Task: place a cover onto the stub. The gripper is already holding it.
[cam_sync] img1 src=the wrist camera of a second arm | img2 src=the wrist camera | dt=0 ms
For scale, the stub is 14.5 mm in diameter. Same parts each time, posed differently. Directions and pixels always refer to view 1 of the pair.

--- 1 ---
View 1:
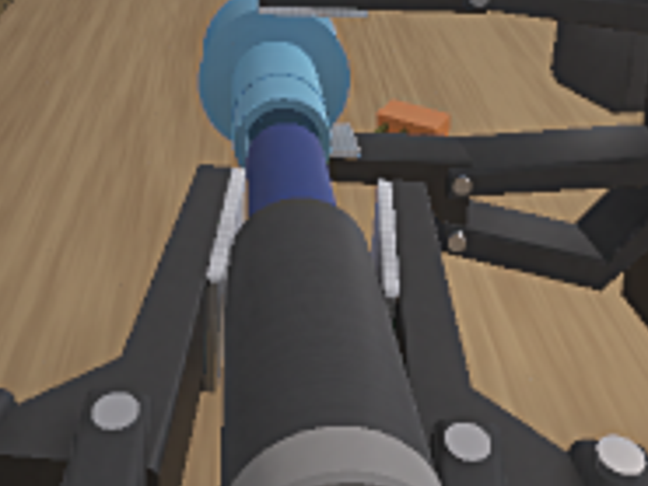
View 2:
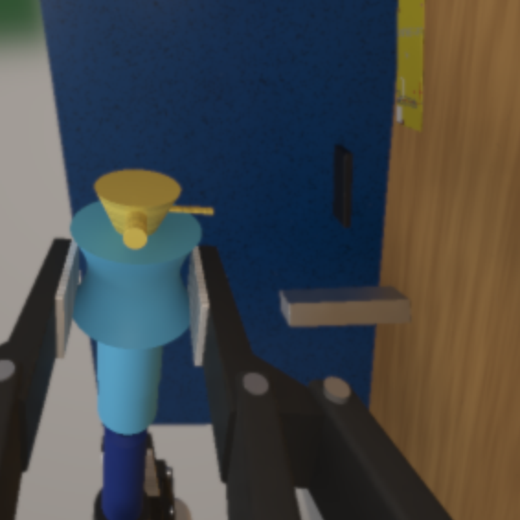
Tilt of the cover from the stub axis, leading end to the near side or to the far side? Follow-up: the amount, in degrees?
0°
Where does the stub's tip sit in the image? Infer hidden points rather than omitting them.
(284, 156)

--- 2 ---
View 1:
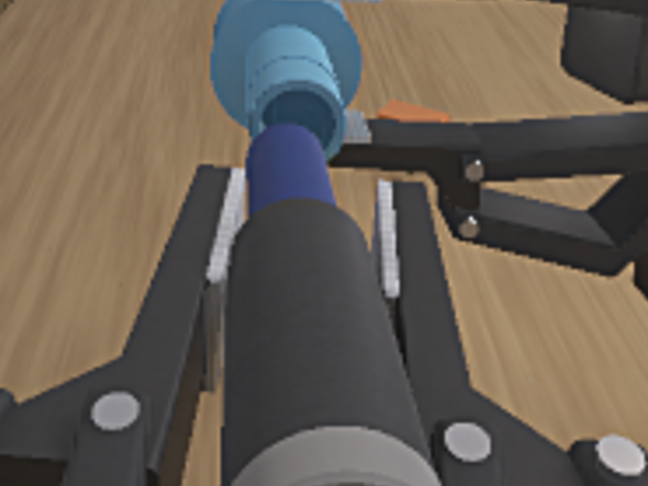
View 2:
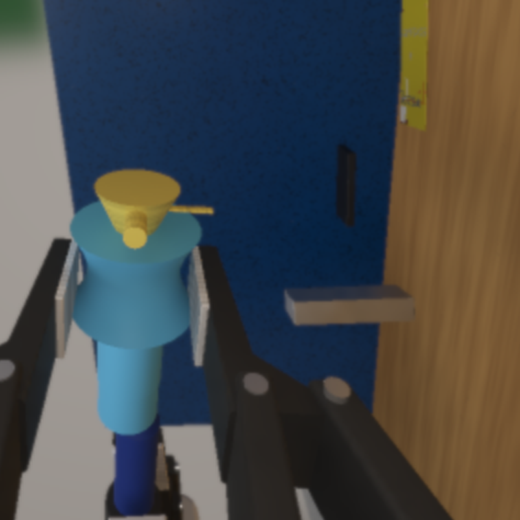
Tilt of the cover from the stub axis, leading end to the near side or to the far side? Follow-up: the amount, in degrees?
0°
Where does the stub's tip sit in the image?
(284, 156)

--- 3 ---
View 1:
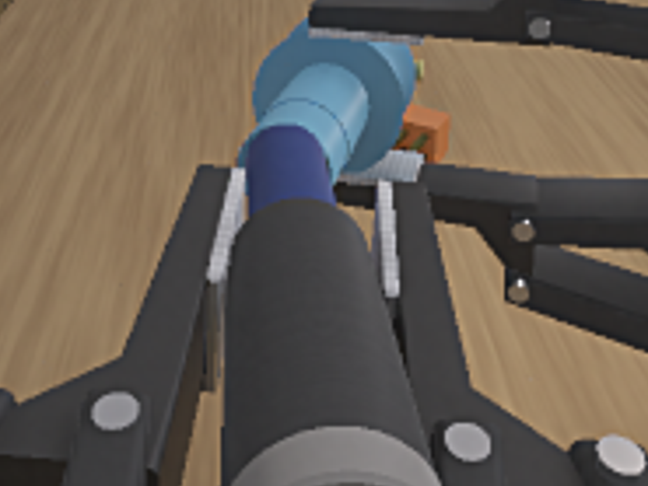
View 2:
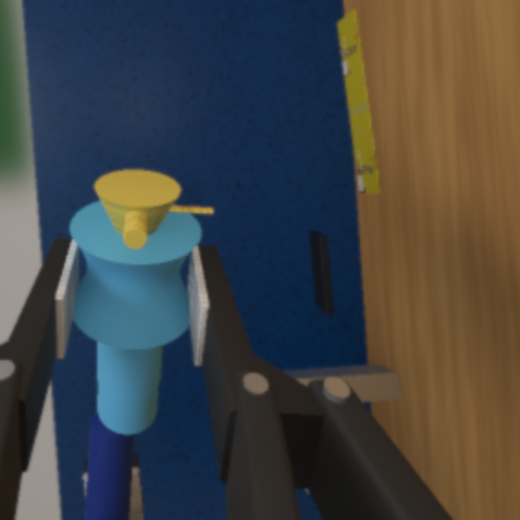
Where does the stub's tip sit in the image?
(284, 156)

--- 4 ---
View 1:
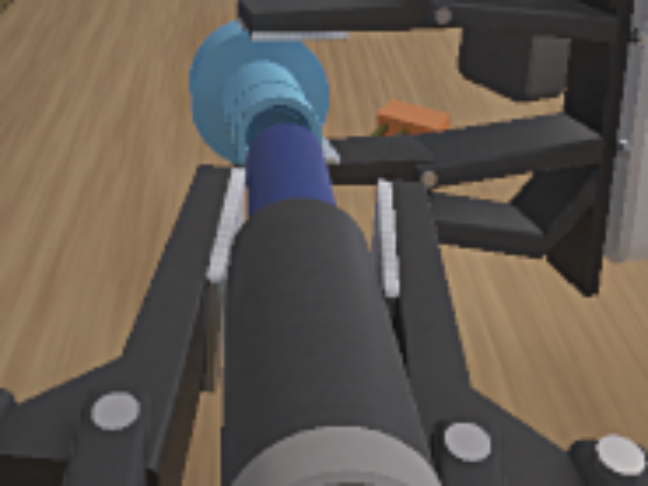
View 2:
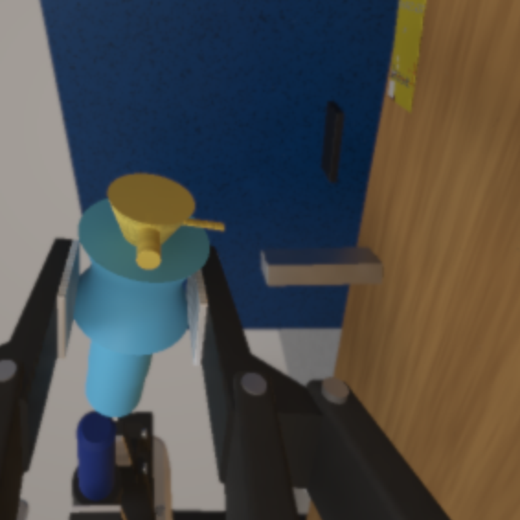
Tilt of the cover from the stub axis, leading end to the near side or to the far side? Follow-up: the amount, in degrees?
6° to the near side
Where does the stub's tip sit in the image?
(284, 156)
